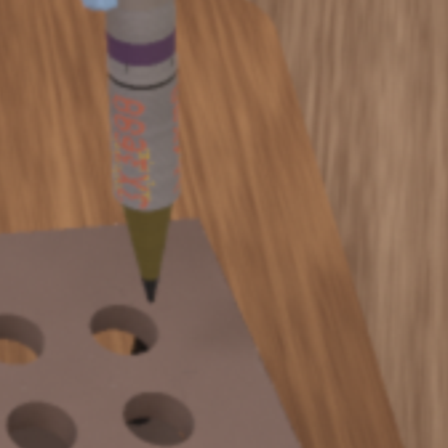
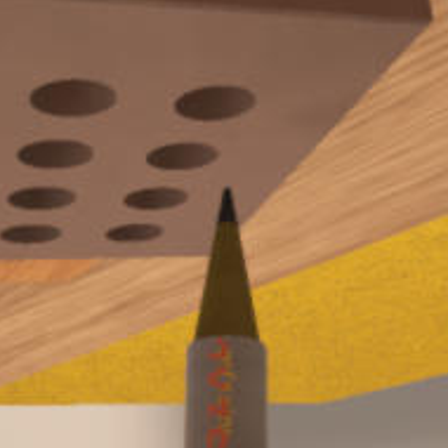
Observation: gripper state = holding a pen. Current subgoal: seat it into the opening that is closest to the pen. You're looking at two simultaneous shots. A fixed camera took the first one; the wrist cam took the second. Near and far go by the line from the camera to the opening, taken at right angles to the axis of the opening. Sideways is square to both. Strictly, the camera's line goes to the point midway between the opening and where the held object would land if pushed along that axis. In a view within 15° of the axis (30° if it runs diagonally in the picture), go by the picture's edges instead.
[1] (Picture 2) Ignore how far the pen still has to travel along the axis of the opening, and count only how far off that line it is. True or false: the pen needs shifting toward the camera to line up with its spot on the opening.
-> True
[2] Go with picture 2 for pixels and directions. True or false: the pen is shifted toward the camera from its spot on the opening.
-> False
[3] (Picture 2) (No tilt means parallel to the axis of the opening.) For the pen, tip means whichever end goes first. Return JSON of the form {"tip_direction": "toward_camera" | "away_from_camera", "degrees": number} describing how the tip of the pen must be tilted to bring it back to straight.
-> {"tip_direction": "toward_camera", "degrees": 10}
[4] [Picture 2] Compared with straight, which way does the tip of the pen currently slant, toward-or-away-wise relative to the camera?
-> Away from the camera
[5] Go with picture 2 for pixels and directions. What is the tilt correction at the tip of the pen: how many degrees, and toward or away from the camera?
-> 10° toward the camera
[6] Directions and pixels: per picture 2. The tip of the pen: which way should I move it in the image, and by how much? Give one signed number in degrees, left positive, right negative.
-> 5°
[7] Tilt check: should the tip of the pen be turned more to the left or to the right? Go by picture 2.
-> left
